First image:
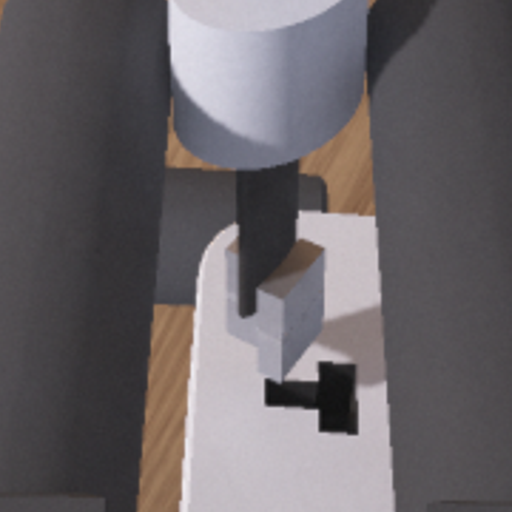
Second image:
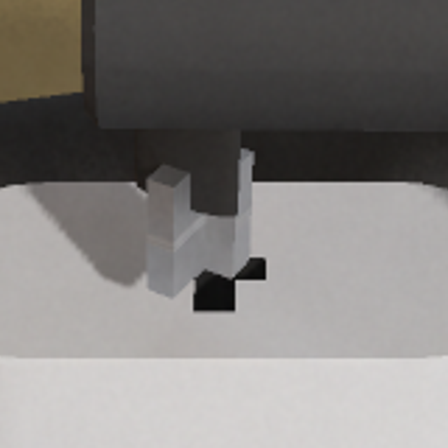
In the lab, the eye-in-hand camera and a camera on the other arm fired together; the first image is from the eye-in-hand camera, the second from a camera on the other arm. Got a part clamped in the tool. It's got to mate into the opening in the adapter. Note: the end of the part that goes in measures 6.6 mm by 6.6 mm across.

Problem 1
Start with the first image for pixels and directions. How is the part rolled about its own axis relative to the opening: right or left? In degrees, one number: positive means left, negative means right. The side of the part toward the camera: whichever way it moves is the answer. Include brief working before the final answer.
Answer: Across its tip, its midline runs from (232,325) to (302,358)
Matched to the opening, that would run from (226,340) to (308,342)
So it's rolled about 30° left
=> +30

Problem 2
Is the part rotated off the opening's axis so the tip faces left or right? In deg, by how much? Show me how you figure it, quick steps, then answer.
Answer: Tip at (267,341)
30 mm back along its center line: (270,44)
If it were straight, that would be at (300,40)
The difference has a component of 30.0 px left
At about 13.87 px/mm, that's 30.0 / 13.87 = 2.2 mm
Its rear end leans asin(2.2 / 30) = 4° that way, so its tip points right
=> Right, 4°

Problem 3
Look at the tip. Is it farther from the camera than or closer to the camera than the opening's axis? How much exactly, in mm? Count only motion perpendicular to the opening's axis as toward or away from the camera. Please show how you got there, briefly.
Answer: The first image: tip at (267,341), opening at (311,395)
The second image: tip at (185,271), opening at (214,284)
Let g be the gap along the axis, d the offset away from the first image's camera, and s the offset to the right in the first image
s ≈ -4.0 mm
In the first image it looks 3.5 mm out along the axis: 0.69 g + 0.73 d + 0.01 s = 3.5
In the second image it looks -2.0 mm across the axis (right is positive): -1.0 d + 0.09 s = -2.0
Solving: g = 3.4 mm, d = 1.6 mm
=> Farther, 1.6 mm

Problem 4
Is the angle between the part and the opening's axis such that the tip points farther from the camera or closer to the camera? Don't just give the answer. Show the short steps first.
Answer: Tip at (267,341)
30 mm back along its center line: (270,44)
If it were straight, that would be at (300,40)
The difference has a component of 6.6 px closer to the camera
At about 8.23 px/mm, that's 6.6 / 8.23 = 0.8 mm
Its rear end leans asin(0.8 / 30) = 2° that way, so its tip points farther from the camera
=> Farther

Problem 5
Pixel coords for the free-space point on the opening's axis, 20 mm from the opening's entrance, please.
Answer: (336,205)

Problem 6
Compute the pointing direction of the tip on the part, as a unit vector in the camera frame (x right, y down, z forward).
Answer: [0.00, 0.86, 0.51]

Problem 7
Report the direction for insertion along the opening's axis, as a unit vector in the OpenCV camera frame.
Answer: [-0.07, 0.87, 0.49]

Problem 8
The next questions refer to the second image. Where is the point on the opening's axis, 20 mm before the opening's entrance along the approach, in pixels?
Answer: (213,31)

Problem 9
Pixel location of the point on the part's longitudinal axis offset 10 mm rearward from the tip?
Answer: (186,149)

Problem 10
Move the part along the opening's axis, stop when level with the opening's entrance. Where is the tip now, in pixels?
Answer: (185,313)

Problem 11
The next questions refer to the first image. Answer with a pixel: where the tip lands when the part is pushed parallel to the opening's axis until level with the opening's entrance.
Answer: (263,372)

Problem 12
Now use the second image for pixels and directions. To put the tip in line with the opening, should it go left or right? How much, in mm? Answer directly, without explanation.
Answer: Right, 2.1 mm

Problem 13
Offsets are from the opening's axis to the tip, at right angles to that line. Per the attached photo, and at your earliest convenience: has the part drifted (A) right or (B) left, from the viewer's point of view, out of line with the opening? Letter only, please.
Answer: B

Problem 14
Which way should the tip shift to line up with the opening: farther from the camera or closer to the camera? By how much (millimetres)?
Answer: Farther, 3.8 mm

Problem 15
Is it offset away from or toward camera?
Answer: Toward
